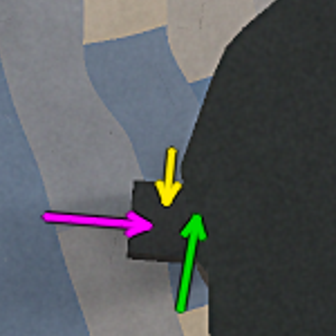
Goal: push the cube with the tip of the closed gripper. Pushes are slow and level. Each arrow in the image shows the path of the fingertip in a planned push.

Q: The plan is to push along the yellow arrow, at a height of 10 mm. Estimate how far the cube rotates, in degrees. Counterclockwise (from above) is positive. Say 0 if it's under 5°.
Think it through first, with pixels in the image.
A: The push goes from [171, 150] to [166, 202].
In the image, it goes mostly down.
The center of mass is at [165, 223].
The push's line passes through the center of mass.
Pushing down, through the center of mass, slides it with almost no turn.
Answer: 0
